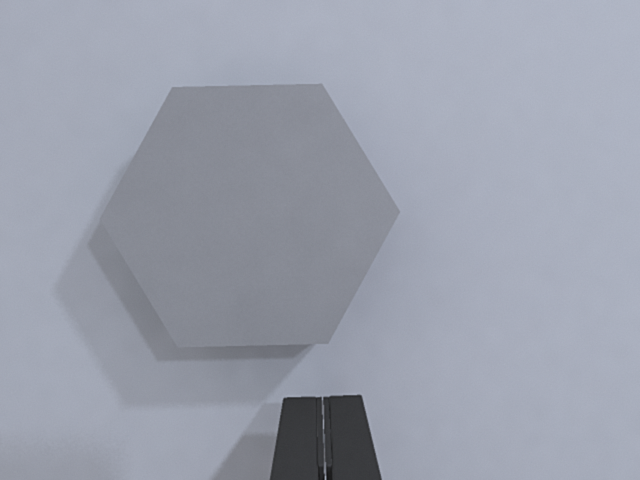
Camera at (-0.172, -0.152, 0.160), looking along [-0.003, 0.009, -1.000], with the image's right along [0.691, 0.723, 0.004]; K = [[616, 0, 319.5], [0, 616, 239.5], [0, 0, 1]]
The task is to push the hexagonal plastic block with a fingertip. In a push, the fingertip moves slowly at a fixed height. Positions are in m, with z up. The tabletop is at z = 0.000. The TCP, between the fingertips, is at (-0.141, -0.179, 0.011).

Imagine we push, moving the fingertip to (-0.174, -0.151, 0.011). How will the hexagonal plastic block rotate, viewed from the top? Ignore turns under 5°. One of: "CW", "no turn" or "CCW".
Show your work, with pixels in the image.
The push goes from (323, 413) to (314, 237).
In the image, it goes mostly up.
The center of mass is at (254, 217).
The push's line passes right of the center of mass.
Pushing up, right of the center of mass, turns it counterclockwise.
Answer: CCW

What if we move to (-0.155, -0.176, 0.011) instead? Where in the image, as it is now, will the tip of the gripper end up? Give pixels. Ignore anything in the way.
(290, 364)

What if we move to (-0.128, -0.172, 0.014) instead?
(383, 435)
